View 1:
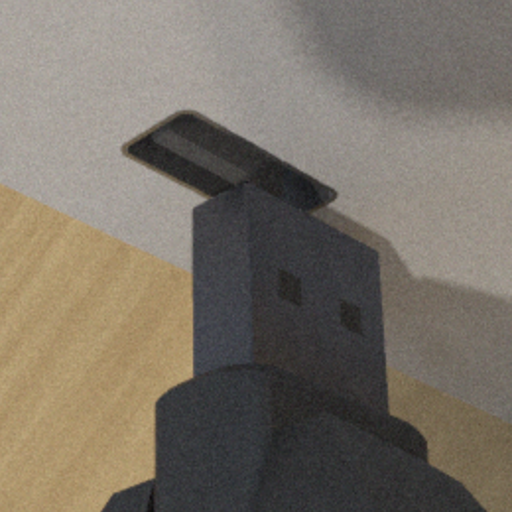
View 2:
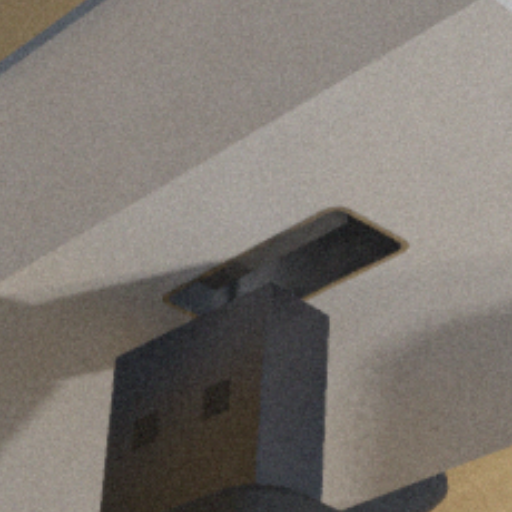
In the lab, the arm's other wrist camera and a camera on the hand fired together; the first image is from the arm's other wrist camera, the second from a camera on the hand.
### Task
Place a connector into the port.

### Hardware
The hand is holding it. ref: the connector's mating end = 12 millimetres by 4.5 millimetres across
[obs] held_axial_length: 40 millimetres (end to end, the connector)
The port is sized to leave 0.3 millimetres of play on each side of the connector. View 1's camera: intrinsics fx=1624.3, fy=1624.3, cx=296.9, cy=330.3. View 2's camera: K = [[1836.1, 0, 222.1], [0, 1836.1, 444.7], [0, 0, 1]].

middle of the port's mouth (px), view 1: (232, 173)
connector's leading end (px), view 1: (287, 228)
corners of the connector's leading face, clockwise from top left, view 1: (188, 206), (246, 177), (380, 249), (324, 273)
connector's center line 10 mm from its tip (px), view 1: (293, 383)
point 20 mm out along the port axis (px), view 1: (252, 495)
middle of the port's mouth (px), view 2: (282, 272)
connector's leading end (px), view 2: (219, 334)
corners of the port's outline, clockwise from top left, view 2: (163, 298), (337, 206), (407, 245), (233, 331)
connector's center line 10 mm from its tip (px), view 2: (207, 507)
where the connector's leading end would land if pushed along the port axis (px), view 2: (220, 304)
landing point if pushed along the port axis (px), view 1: (285, 202)
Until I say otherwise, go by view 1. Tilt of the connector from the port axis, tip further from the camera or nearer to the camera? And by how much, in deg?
nearer, 2.5°
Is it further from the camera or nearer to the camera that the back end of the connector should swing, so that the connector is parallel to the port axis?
nearer
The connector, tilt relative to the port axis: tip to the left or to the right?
right
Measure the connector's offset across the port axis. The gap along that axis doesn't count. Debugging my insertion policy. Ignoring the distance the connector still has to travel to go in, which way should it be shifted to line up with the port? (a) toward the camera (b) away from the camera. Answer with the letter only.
a
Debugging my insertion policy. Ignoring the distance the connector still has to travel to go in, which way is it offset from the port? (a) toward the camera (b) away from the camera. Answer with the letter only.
b
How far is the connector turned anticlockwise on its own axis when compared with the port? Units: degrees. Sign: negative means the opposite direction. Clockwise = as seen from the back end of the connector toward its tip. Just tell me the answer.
-0.3
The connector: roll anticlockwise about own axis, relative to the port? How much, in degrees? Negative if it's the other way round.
-0.3
